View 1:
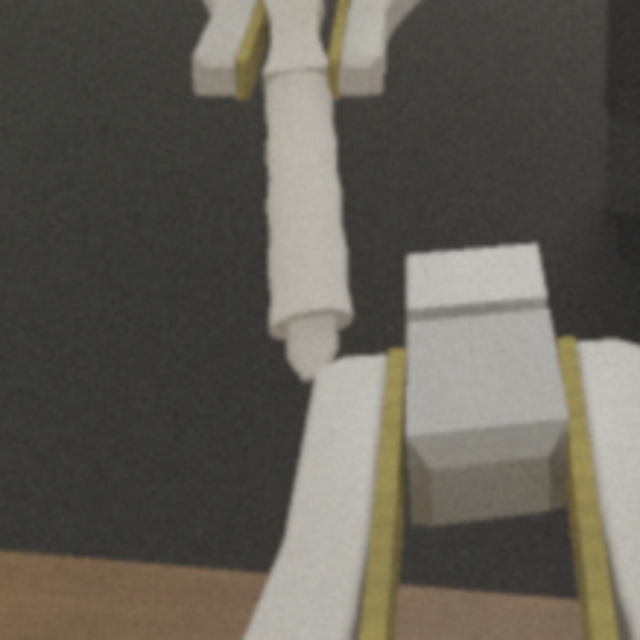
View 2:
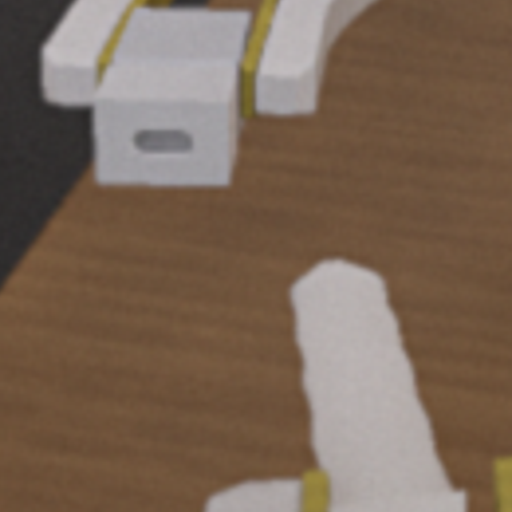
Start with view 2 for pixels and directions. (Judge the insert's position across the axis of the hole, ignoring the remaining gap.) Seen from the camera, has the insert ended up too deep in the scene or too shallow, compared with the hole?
Too deep
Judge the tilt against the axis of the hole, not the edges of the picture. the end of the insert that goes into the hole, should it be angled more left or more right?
right
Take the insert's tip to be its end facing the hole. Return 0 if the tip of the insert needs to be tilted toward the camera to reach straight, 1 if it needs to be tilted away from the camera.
0
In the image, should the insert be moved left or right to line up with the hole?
Left
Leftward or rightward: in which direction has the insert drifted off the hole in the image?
Rightward
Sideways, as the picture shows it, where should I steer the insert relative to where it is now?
Further left
